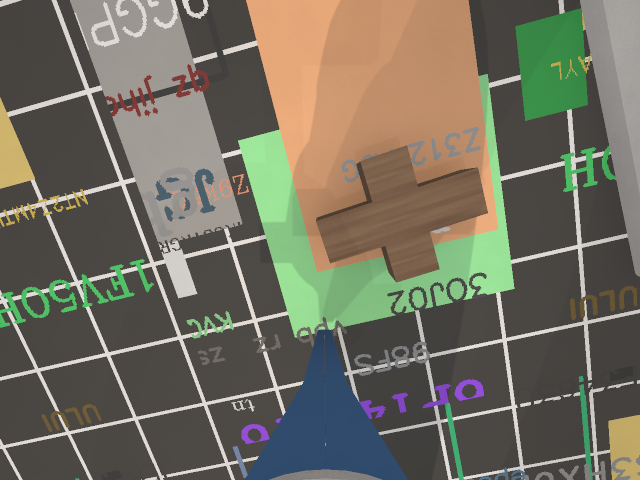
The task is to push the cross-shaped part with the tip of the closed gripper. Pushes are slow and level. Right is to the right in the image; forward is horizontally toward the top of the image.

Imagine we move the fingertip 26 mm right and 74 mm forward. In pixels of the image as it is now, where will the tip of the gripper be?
[375, 199]

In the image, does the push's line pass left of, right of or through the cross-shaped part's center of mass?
Left of it

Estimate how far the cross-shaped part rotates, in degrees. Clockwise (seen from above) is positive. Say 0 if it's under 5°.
33

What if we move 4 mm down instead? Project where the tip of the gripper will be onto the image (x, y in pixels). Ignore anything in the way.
[324, 329]

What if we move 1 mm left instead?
[322, 332]

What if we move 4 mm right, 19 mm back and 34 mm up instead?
[333, 411]
